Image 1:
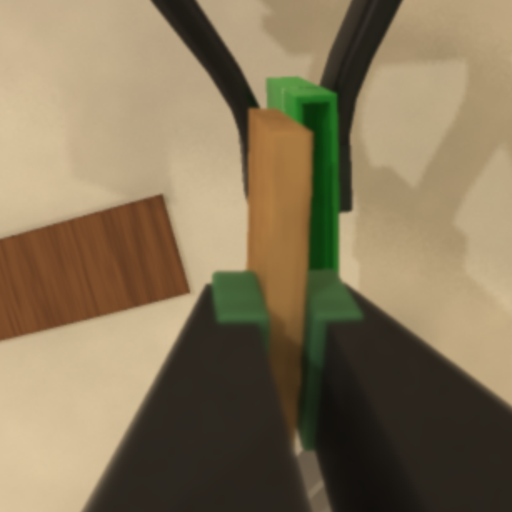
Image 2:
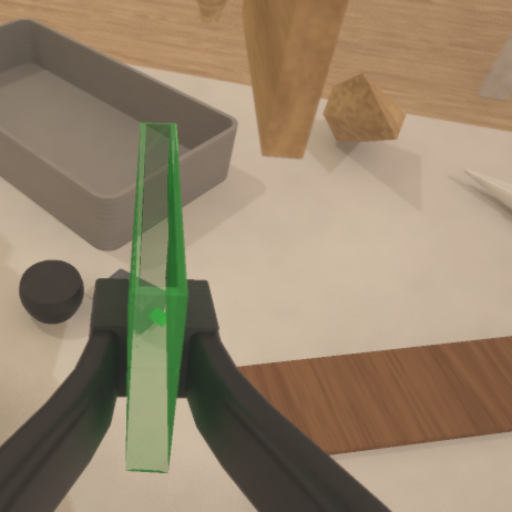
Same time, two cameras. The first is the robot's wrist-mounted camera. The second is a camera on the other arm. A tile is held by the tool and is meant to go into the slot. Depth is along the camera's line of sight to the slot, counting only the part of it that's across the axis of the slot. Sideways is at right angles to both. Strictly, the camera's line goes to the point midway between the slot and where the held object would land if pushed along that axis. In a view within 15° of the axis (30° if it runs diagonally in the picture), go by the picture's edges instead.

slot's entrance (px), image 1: (320, 249)
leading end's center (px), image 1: (259, 282)
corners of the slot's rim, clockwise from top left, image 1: (302, 103), (330, 101), (332, 377), (307, 379)
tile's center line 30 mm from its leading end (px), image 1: (277, 354)
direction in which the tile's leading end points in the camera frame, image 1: [0.03, -0.20, 0.98]
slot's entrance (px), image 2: (158, 186)
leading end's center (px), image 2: (263, 67)
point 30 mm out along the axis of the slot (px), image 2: (168, 8)
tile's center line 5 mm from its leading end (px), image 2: (270, 32)
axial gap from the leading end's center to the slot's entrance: 23 mm
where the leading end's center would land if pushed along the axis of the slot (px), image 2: (241, 196)
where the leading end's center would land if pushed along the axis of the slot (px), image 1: (246, 242)
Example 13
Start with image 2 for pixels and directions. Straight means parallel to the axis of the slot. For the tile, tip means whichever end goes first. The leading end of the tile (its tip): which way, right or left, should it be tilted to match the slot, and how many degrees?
Right, 2°
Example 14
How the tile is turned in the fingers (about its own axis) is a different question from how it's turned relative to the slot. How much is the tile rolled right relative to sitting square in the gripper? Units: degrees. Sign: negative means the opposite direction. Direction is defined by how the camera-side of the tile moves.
0
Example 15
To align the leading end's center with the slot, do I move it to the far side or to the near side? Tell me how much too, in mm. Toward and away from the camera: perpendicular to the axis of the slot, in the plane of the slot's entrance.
far side, 1 mm
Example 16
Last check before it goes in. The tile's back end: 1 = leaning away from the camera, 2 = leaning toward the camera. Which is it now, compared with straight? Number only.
2
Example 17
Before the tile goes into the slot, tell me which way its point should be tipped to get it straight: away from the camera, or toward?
Toward
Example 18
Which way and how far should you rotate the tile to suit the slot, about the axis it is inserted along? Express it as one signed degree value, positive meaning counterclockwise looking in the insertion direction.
+4°
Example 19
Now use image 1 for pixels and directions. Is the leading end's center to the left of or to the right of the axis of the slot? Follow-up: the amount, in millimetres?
left, 13 mm
